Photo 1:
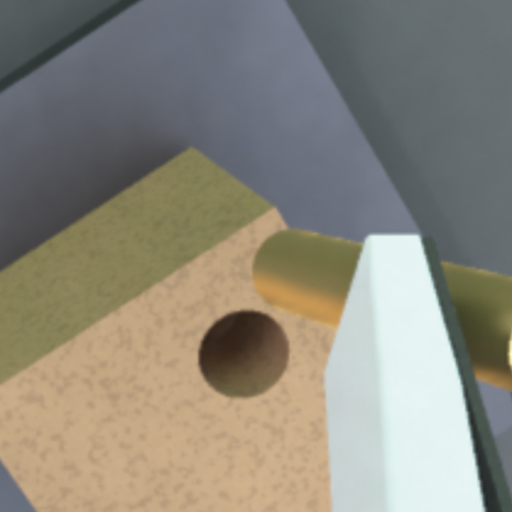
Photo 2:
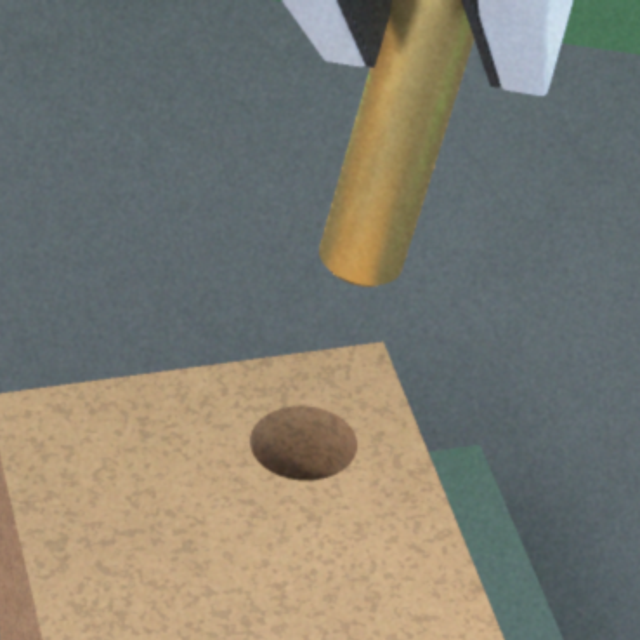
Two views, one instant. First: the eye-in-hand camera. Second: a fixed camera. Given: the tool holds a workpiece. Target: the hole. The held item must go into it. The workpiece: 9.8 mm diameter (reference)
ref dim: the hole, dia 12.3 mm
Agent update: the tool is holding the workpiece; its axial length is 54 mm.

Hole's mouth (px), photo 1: (244, 354)
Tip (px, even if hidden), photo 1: (286, 268)
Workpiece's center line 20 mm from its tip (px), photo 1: (369, 292)
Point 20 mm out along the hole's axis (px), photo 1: (290, 407)
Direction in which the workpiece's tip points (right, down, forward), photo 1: [-0.22, -0.10, 0.97]
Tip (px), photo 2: (358, 266)
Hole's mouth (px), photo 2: (303, 442)
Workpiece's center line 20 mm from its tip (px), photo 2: (402, 119)
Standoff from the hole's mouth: 0.014 m
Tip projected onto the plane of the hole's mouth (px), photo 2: (350, 358)
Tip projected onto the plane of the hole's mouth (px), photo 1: (252, 240)

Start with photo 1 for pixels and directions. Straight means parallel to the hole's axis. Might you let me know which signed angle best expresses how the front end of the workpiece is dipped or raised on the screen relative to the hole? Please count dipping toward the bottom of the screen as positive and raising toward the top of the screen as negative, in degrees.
+7°

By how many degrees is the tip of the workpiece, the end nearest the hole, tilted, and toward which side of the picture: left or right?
8° to the left

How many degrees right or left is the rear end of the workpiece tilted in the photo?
8° right.

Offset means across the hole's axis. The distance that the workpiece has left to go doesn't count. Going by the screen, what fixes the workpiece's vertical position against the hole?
Bring it lower

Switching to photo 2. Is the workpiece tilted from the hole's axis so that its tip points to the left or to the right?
Left

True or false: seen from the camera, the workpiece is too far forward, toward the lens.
False

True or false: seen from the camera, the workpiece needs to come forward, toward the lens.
True
